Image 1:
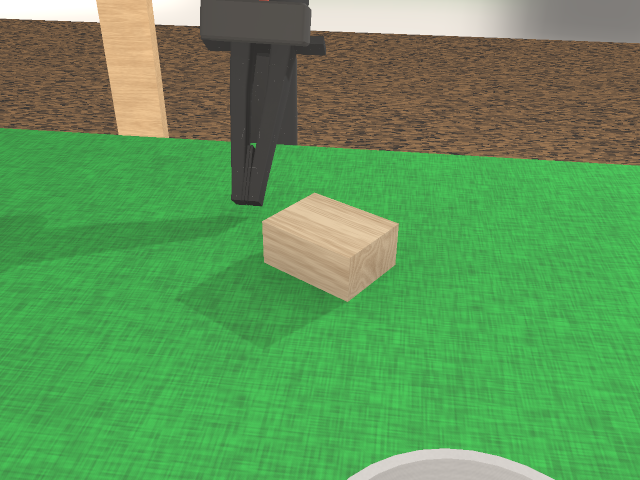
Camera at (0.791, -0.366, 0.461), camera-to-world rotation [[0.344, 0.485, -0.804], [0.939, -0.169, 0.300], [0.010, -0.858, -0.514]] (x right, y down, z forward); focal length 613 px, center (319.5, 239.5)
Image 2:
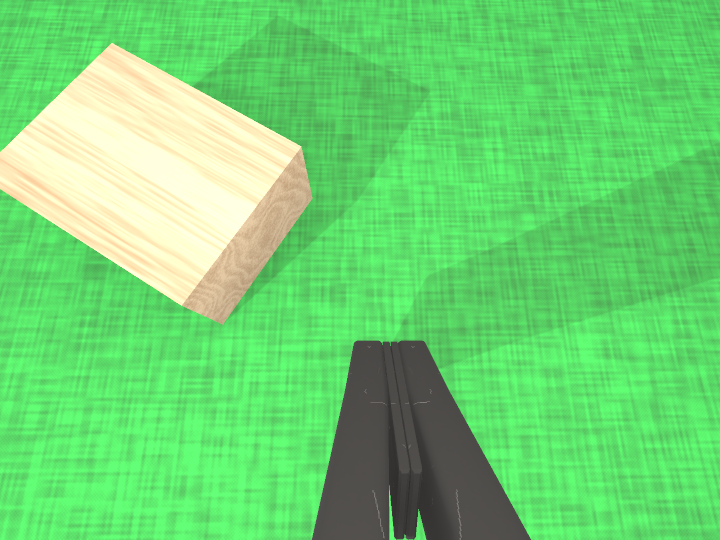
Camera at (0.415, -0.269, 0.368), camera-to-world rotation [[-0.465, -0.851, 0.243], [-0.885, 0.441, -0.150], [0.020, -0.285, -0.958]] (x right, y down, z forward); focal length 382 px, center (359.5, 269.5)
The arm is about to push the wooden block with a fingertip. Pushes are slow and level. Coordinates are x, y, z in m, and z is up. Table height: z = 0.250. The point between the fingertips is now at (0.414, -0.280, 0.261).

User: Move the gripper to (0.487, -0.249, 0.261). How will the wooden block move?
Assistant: It slides along with almost no turn.
